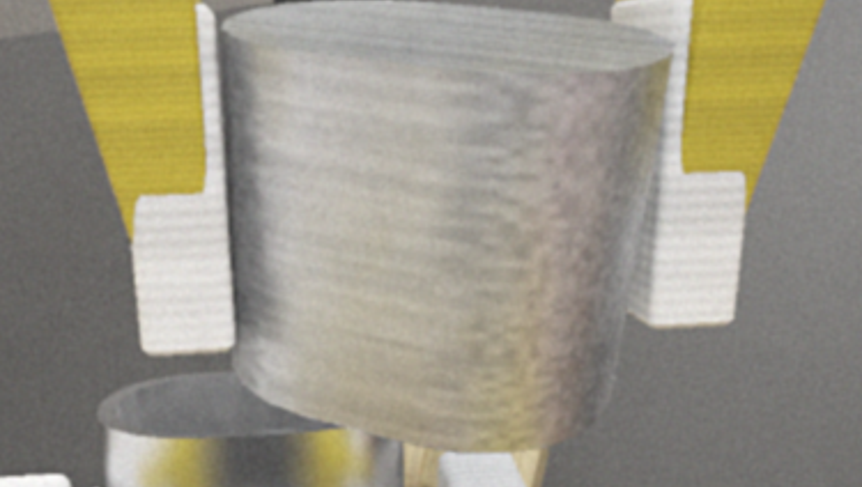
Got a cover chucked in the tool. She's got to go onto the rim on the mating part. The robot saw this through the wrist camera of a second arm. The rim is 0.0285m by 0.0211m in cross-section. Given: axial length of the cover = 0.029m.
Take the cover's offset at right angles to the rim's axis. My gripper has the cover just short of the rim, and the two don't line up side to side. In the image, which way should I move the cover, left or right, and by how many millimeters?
Left, 16 mm

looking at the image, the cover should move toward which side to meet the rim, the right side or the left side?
the left side

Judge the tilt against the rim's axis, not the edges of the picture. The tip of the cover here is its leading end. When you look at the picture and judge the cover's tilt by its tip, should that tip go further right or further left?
The tip should go further right.

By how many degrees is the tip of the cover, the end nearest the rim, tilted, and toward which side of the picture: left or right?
3° to the left

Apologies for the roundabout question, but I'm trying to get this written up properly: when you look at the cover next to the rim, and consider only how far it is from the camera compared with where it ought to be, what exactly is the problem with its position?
It's too close to the camera

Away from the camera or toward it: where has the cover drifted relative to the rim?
Toward it

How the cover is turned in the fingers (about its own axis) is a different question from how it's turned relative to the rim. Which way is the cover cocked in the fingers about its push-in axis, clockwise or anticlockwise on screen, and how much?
clockwise, 32°

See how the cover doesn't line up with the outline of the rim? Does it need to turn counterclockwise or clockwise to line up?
counterclockwise

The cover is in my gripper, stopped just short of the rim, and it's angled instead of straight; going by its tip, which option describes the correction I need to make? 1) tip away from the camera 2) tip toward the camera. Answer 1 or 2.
2

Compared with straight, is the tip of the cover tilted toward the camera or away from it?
The tip is tilted 11° away from the camera.

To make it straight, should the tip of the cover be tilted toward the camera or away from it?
The tip should be tilted 11° toward the camera.
